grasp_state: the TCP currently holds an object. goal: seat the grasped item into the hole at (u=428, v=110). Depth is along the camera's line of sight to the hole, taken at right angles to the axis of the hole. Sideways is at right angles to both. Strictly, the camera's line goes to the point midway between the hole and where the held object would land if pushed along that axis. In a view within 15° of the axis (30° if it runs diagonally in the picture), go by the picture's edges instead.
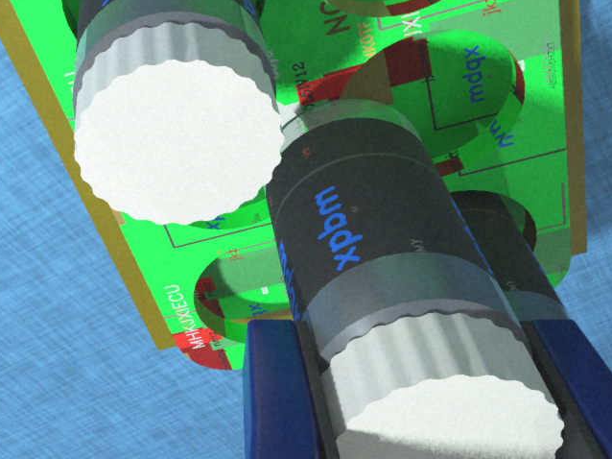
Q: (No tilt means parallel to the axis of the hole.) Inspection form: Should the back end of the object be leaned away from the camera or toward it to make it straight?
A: The back end should be leaned 3° away from the camera.
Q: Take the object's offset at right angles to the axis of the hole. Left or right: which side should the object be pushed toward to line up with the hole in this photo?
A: right
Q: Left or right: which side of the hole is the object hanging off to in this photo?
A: left
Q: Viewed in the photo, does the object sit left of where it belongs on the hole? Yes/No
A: Yes
